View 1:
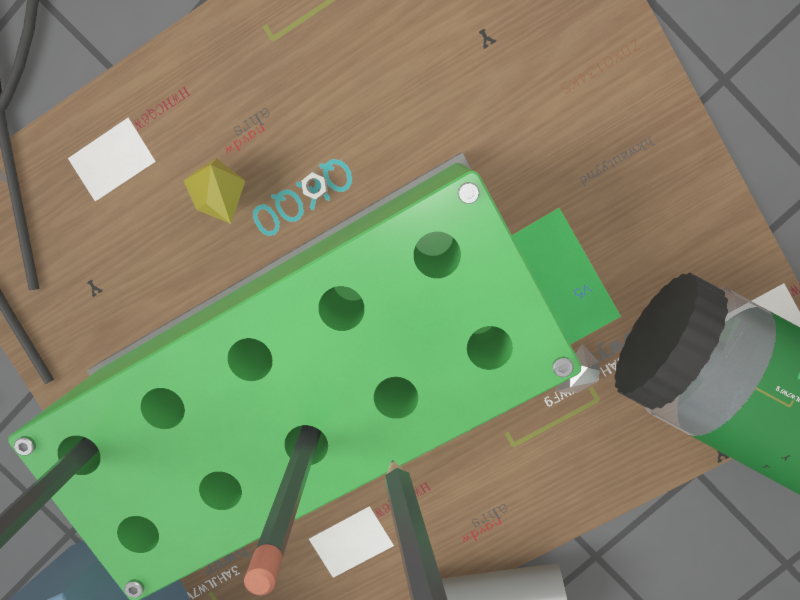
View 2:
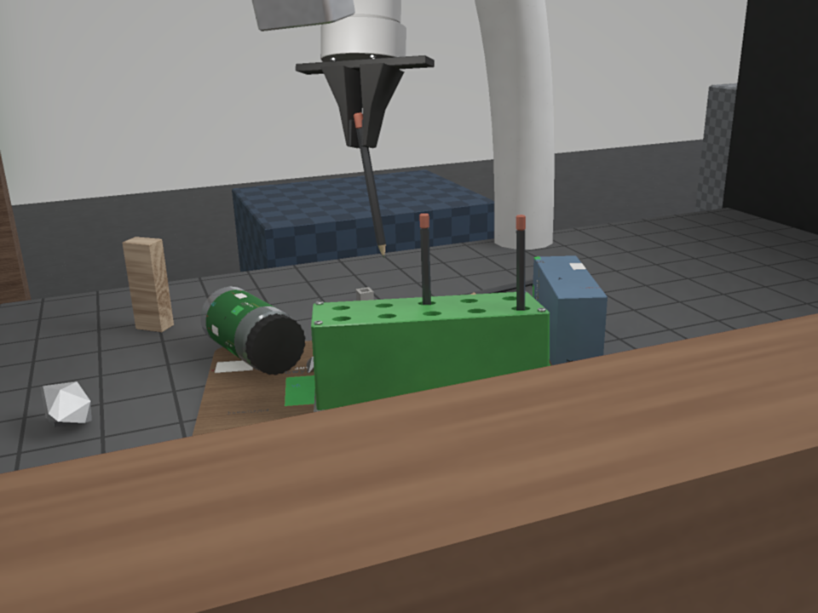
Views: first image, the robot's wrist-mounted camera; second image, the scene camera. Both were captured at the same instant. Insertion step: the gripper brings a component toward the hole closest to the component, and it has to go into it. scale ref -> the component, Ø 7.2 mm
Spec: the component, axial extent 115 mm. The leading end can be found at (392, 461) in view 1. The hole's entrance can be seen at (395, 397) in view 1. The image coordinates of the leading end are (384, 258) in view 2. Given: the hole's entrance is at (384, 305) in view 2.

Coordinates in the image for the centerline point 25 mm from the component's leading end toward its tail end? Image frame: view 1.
(405, 509)

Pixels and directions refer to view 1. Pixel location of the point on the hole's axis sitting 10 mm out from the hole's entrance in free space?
(395, 409)

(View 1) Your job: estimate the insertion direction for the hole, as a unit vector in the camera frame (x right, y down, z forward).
[0.02, -0.25, 0.97]

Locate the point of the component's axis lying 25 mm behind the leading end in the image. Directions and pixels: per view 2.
(378, 227)

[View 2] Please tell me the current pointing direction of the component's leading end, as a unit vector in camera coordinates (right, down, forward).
[0.17, 0.97, 0.18]

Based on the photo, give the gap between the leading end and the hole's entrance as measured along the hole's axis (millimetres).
38.6

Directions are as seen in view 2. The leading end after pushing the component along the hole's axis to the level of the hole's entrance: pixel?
(386, 304)

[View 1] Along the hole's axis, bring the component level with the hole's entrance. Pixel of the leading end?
(395, 406)

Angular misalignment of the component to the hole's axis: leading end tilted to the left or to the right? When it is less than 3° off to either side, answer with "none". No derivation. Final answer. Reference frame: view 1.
left

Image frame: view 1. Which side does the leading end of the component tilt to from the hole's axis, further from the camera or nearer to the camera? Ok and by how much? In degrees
0.5° further

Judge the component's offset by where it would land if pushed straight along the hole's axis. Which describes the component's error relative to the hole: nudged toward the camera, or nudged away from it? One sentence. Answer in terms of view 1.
It's nudged away from the camera.

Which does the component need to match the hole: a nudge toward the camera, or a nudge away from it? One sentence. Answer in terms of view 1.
It needs a nudge toward the camera.
